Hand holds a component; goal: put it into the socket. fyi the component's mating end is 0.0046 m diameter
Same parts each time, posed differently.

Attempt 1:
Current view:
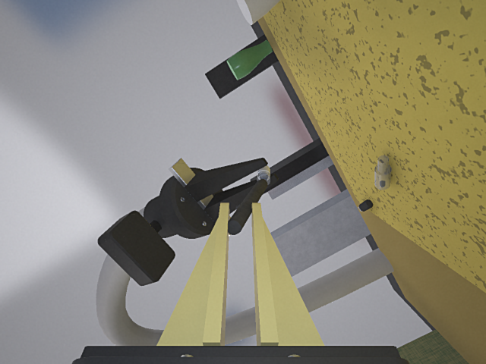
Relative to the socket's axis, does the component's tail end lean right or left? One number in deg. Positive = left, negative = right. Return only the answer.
12
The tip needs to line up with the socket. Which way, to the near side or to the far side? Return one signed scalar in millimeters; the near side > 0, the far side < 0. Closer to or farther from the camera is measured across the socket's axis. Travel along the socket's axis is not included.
0
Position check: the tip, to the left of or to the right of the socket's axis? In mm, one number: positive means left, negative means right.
0
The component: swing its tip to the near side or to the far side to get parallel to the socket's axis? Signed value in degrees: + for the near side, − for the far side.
6
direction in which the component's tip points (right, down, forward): [0.29, -0.33, 0.90]

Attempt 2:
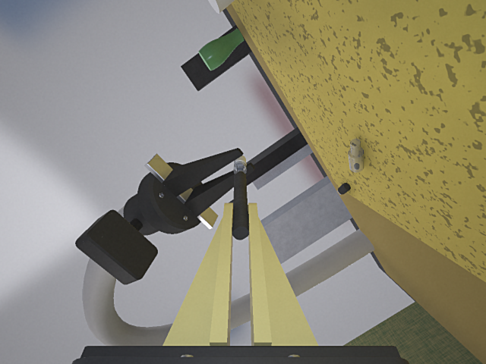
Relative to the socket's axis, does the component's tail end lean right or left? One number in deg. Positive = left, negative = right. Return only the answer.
0
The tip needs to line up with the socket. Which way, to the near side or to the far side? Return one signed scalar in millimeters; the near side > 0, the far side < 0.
0
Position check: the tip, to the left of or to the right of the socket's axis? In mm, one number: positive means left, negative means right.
0
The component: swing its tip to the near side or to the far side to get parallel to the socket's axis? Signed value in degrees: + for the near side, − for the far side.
0
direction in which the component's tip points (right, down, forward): [-0.01, -0.46, 0.89]

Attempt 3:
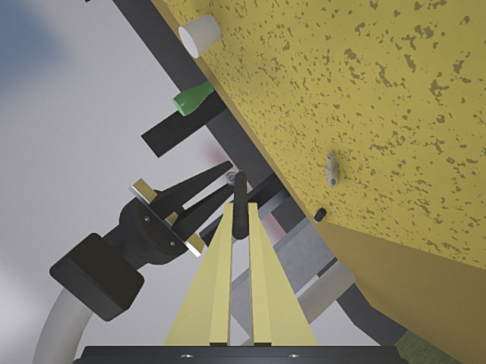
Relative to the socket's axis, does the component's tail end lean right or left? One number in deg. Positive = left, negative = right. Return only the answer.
9
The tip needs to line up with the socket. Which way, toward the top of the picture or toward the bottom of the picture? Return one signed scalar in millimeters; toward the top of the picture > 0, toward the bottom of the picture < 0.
-7
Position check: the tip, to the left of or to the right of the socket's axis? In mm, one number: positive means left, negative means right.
-5
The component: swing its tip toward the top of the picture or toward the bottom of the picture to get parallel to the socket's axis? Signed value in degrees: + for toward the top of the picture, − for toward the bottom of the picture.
-14
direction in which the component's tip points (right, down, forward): [0.00, -0.45, 0.89]

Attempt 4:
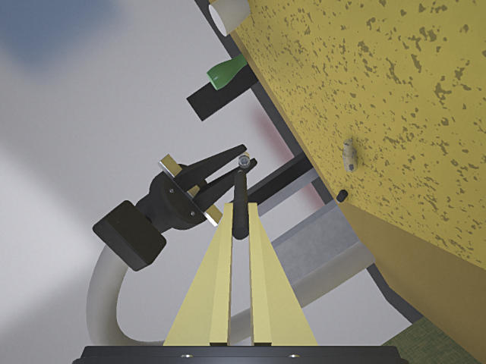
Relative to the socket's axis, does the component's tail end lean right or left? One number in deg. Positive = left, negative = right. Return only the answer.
0
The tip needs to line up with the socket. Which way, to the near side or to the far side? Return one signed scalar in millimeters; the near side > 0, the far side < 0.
0
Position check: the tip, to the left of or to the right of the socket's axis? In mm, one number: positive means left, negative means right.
3
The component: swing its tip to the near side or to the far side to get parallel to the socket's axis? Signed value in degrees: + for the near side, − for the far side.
-7
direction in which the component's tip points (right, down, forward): [0.00, -0.45, 0.89]

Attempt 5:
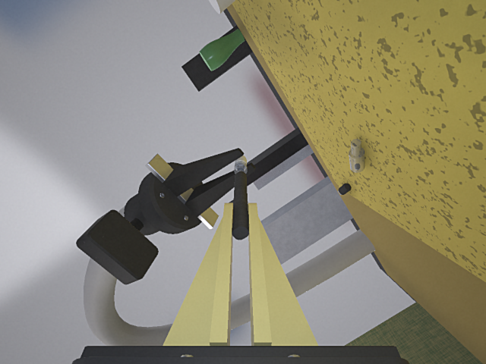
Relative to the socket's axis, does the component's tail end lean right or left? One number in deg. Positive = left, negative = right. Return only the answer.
0
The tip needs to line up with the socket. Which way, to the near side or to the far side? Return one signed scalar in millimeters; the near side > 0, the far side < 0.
0
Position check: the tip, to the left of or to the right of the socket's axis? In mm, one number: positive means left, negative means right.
0
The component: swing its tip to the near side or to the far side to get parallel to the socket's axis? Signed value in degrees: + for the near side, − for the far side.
0
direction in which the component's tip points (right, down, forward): [0.00, -0.45, 0.89]

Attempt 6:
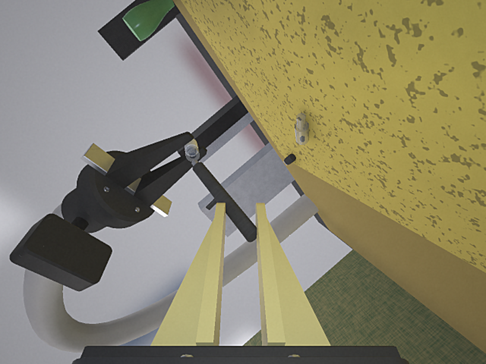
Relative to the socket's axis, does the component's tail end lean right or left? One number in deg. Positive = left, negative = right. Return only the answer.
-18
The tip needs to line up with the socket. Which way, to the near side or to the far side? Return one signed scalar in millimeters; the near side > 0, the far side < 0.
0
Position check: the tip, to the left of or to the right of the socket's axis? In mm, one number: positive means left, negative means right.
0
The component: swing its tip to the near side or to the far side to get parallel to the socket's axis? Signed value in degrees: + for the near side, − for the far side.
-10
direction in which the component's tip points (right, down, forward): [-0.53, -0.58, 0.62]

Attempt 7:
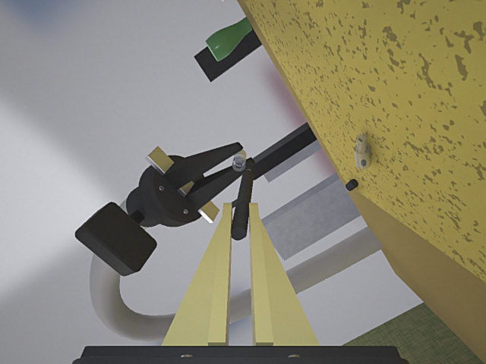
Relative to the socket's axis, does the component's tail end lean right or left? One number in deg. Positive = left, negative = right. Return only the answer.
3
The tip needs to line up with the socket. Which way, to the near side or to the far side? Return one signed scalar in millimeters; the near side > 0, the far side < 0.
4
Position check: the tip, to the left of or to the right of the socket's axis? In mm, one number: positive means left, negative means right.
-8
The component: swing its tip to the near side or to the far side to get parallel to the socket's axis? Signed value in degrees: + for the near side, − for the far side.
0
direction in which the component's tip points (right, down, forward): [0.10, -0.47, 0.88]

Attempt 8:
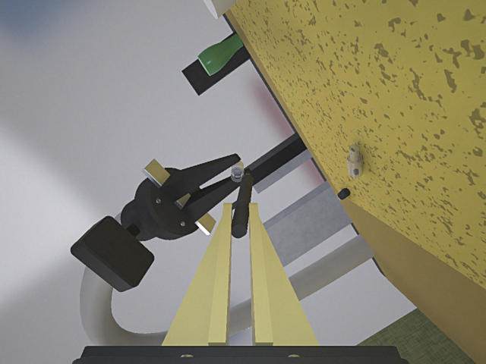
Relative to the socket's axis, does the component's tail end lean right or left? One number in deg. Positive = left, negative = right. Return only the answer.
5
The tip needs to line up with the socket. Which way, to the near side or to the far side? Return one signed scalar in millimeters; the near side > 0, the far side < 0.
0
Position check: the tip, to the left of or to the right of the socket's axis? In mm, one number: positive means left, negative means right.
-8
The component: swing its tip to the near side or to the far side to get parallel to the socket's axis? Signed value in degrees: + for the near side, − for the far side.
2
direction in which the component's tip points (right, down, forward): [0.09, -0.41, 0.91]
